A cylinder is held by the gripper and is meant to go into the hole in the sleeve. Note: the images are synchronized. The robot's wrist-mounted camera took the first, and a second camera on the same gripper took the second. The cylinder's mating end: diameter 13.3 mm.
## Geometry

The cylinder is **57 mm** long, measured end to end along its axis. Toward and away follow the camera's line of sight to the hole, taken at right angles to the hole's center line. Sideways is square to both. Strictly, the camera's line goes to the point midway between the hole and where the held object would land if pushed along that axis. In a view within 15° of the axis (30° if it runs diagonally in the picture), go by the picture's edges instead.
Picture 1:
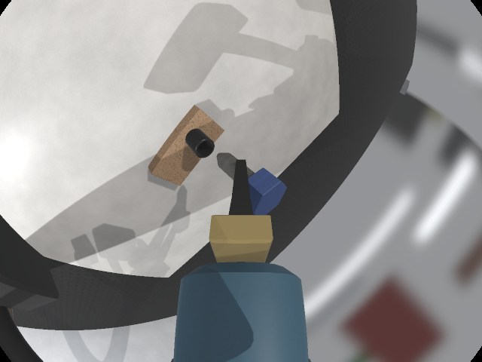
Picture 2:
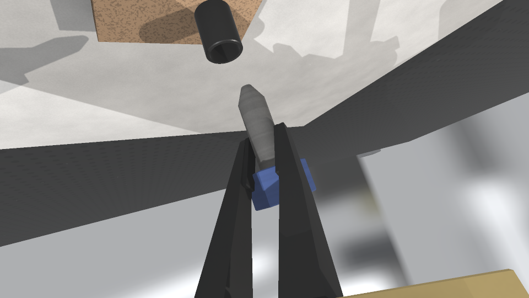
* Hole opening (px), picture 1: [205, 148]
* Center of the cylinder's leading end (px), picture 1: [219, 155]
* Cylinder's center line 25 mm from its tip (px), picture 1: [239, 172]
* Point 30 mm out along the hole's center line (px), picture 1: [223, 167]
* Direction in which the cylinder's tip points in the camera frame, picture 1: [-0.63, -0.56, 0.55]
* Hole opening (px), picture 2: [224, 52]
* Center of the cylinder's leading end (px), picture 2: [246, 86]
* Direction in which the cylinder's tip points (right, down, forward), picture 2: [-0.33, -0.93, 0.17]
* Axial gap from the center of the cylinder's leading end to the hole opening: 20.3 mm
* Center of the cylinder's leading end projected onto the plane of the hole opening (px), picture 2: [234, 51]
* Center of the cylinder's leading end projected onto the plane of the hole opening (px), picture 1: [207, 143]
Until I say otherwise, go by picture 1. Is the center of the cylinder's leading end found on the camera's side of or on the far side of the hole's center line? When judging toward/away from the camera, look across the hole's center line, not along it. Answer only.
Camera's side
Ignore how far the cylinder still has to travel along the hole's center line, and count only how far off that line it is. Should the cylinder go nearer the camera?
No
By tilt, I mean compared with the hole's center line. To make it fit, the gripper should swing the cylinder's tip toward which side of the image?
Right
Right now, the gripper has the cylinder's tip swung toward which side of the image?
Left
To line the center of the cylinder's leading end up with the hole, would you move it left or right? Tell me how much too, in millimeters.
4.3 mm left
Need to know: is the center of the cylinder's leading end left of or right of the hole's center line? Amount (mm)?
4.3 mm right
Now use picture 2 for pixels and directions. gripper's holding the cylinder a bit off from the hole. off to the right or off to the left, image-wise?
to the right
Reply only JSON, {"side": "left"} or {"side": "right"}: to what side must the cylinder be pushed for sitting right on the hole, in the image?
{"side": "left"}
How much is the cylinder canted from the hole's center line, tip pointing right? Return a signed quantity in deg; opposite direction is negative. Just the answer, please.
-1
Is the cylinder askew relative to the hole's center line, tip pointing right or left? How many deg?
1 degree left
